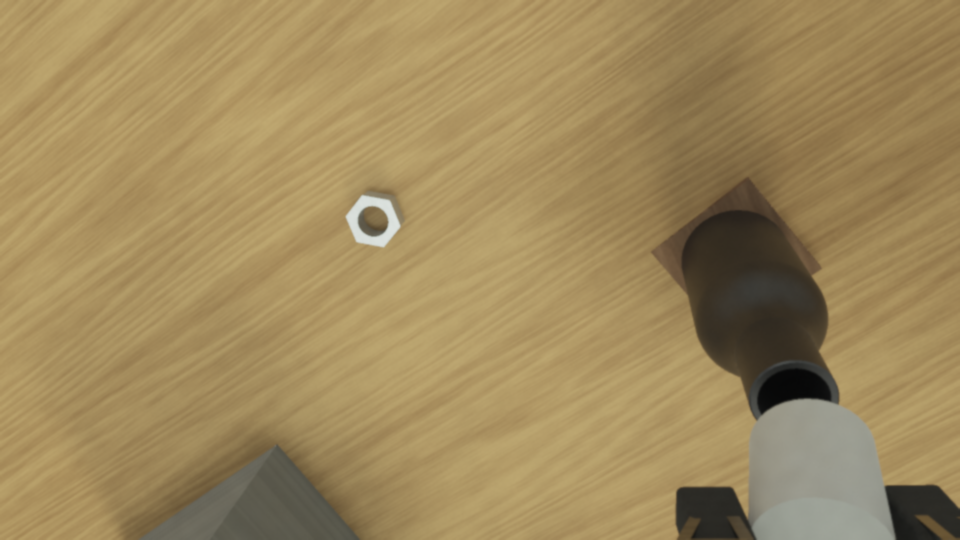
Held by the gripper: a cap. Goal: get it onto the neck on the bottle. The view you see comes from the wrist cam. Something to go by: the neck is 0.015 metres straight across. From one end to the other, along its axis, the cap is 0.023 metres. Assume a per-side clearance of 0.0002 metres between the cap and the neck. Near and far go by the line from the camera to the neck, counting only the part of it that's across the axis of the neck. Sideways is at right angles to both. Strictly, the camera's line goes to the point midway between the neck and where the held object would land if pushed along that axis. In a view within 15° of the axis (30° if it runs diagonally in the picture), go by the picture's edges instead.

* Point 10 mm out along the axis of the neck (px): [807, 430]

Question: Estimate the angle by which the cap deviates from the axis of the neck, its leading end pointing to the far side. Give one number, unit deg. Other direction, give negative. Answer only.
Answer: -1
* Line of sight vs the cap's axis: 37°

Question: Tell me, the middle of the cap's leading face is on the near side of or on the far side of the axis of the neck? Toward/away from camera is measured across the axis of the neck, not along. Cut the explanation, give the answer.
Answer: Far side

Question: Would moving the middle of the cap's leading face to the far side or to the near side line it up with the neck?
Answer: Near side
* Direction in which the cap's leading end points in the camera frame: [0.31, -0.42, 0.85]

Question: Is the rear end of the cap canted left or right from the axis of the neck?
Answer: Left

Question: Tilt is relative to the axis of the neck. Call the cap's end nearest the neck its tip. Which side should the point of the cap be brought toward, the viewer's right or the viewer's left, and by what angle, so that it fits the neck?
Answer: The viewer's left, 10°
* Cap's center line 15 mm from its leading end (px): [816, 512]
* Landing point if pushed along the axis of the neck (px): [793, 405]
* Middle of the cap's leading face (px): [810, 446]
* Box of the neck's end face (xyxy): [748, 361, 840, 437]
